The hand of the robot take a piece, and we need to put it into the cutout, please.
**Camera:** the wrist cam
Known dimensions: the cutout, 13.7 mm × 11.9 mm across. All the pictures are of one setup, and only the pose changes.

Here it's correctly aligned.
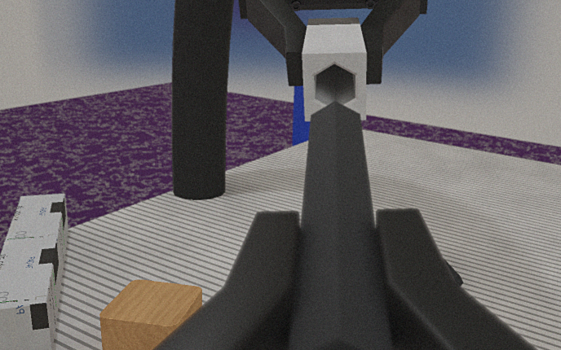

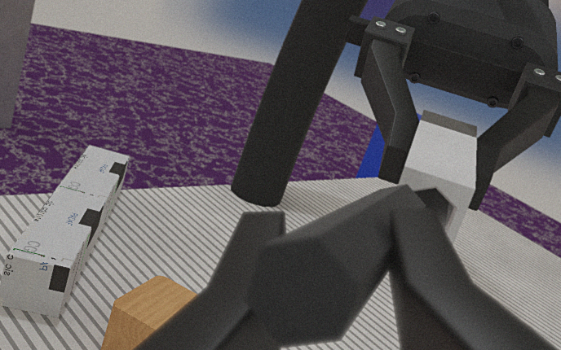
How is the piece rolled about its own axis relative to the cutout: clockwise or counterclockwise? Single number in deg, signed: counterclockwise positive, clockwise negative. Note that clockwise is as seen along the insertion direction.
1

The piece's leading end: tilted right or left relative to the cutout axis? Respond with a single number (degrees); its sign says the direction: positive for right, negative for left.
4

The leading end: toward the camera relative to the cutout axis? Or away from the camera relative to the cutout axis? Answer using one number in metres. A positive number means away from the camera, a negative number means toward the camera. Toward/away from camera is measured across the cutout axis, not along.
-0.0019

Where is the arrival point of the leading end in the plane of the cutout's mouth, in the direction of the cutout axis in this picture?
x=401, y=198

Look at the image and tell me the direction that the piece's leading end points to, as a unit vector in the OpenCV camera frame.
[0.25, -0.05, 0.97]

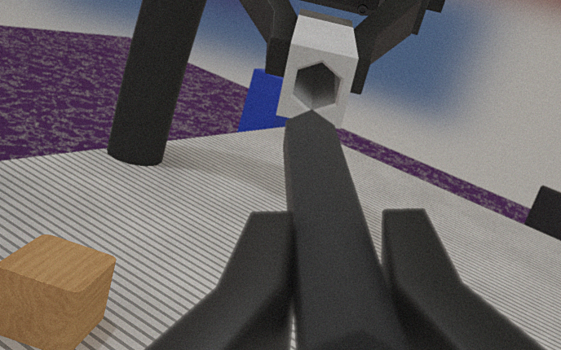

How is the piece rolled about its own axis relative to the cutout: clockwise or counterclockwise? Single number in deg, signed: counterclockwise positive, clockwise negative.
5

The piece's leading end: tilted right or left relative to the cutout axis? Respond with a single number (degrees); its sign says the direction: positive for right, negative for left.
-5

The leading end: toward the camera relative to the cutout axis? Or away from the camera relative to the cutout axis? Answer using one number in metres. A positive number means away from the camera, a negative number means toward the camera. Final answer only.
0.0057

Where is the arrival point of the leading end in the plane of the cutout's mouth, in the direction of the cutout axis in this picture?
x=311, y=107

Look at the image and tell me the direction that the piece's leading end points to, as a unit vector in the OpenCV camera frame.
[-0.09, -0.38, 0.92]

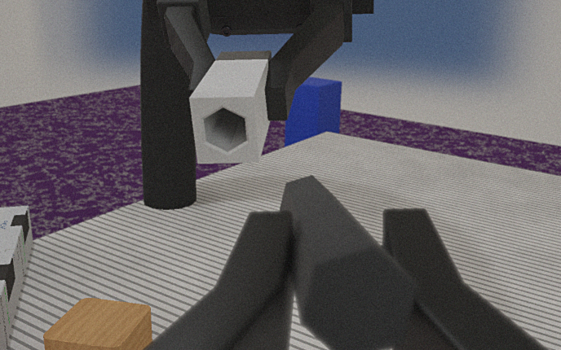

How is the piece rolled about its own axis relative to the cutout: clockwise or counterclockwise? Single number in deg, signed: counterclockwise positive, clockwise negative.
-16

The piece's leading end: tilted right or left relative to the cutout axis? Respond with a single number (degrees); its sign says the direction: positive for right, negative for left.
-1

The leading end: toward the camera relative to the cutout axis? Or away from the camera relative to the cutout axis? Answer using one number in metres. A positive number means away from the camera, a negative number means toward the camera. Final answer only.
0.0002

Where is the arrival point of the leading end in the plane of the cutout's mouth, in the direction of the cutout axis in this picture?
x=309, y=153

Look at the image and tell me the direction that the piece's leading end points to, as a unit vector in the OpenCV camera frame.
[-0.10, -0.09, 0.99]

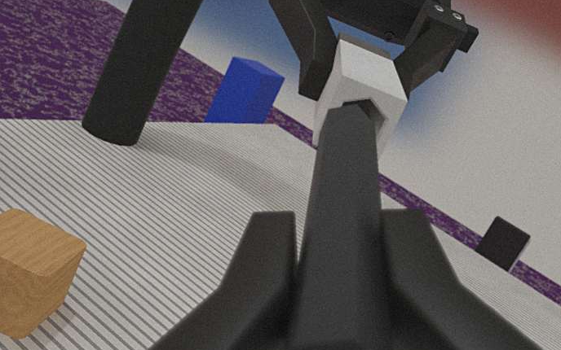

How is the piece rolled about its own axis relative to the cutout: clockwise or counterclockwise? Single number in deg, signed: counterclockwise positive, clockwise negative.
4

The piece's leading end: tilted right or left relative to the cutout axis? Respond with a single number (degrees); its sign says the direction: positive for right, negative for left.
2

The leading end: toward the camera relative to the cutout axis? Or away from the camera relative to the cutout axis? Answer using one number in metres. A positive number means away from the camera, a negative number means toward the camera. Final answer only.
-0.0032

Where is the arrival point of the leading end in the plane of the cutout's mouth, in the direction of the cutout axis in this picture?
x=345, y=112

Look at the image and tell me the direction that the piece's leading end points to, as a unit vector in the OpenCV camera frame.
[0.05, -0.41, 0.91]

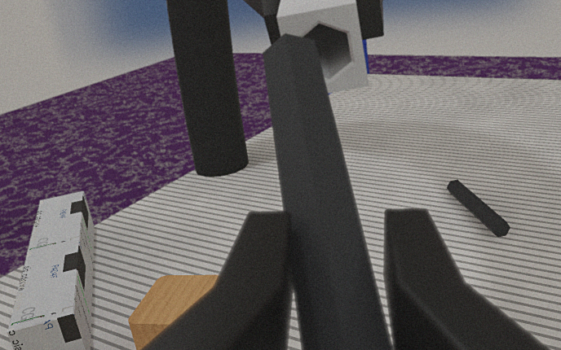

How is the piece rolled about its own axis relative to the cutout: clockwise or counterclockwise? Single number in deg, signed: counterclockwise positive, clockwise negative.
1

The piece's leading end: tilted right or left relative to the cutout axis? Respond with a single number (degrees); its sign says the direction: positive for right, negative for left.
-9

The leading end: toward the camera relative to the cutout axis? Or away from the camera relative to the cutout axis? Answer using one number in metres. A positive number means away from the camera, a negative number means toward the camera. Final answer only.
-0.0006

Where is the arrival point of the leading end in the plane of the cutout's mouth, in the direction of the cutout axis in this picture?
x=293, y=48

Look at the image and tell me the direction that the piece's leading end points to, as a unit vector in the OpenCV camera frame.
[-0.15, -0.69, 0.71]

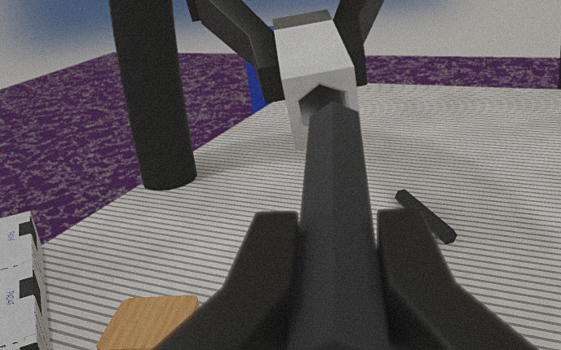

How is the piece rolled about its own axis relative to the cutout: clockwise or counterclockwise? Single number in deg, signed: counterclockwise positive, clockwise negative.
-2

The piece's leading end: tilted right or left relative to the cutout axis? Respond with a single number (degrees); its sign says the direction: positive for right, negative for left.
6

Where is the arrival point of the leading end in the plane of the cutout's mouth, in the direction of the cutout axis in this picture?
x=330, y=109

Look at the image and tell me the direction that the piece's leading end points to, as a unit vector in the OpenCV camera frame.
[0.01, -0.42, 0.91]

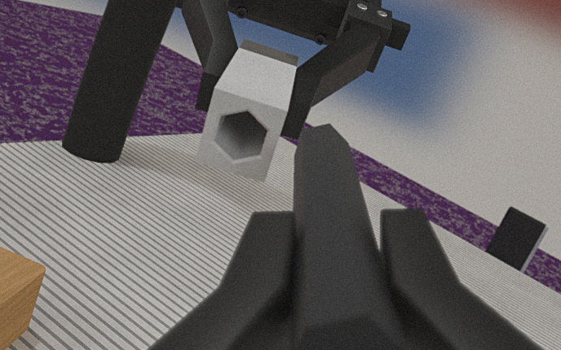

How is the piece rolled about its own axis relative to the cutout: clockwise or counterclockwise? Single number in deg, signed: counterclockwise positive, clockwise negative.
1

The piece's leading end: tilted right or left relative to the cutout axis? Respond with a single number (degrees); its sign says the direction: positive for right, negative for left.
-2

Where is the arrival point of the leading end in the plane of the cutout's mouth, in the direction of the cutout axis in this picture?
x=321, y=144

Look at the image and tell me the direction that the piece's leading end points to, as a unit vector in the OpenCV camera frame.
[-0.04, -0.33, 0.94]
